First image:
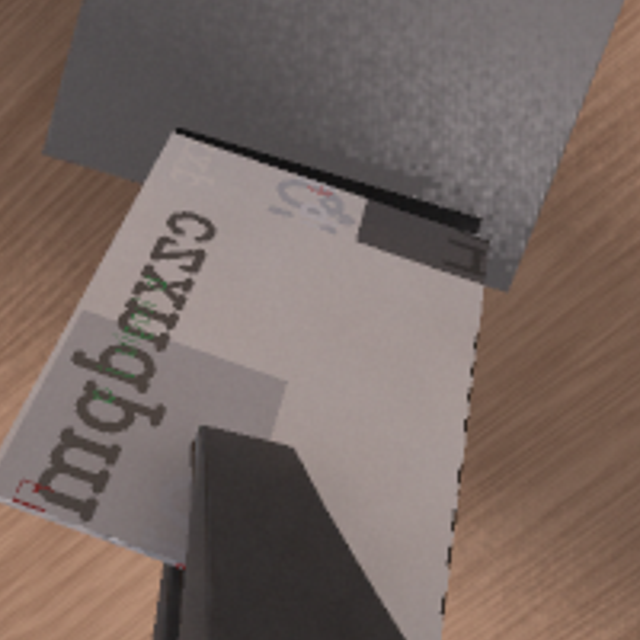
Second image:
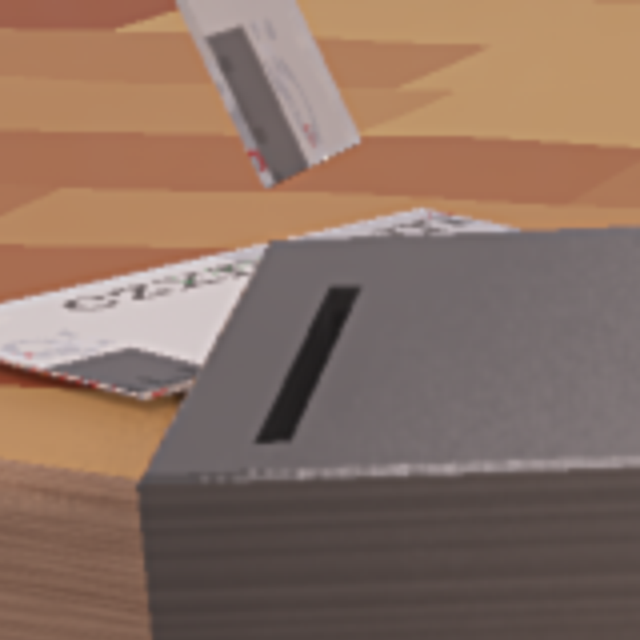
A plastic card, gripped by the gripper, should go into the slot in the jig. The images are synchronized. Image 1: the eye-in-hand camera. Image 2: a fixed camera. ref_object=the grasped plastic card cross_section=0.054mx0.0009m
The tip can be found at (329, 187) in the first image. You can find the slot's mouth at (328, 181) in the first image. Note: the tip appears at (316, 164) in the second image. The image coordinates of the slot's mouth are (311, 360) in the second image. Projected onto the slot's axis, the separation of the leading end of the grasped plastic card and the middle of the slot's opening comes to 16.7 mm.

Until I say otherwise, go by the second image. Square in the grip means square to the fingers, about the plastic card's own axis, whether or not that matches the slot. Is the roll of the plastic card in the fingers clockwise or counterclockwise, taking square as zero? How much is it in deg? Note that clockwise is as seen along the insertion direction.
0°

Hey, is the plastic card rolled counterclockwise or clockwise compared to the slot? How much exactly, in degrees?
counterclockwise, 1°

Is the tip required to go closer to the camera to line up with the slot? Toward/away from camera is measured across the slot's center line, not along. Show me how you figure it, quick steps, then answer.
The second image: tip at (316, 164), slot at (311, 360)
The first image: tip at (329, 187), slot at (328, 181)
Let g be the gap along the axis, d the offset away from the second image's camera, and s the offset to the right in the second image
s ≈ 1.9 mm
In the second image it looks 16.7 mm out along the axis: 0.97 g + 0.23 d = 16.7
In the first image it looks -0.4 mm across the axis (right is positive): -0.79 d + 0.62 s = -0.4
Solving: g = 16.7 mm, d = 2.0 mm
Answer: yes

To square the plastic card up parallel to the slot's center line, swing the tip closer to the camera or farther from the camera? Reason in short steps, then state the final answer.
If it were straight, the plastic card would be seen about 78° from end-on
It's seen about 90° from end-on
Its tail end leans 90 - 78 = 12° farther from the camera, so its tip points closer to the camera
Answer: farther

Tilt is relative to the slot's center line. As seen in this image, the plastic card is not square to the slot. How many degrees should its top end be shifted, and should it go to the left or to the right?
21 degrees, to the right

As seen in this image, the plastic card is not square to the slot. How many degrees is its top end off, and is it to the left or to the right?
21 degrees, to the left
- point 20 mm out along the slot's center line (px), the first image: (340, 205)
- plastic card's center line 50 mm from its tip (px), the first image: (268, 376)
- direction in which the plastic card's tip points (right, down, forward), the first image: [0.26, -0.60, 0.76]
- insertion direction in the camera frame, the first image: [0.03, -0.32, 0.95]
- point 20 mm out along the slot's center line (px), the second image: (291, 132)
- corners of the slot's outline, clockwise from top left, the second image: (329, 287), (362, 285), (290, 442), (253, 443)
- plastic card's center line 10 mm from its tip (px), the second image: (265, 57)
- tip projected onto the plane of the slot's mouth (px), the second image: (332, 353)
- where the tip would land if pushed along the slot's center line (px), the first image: (319, 169)

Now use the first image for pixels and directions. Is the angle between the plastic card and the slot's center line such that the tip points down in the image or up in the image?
up
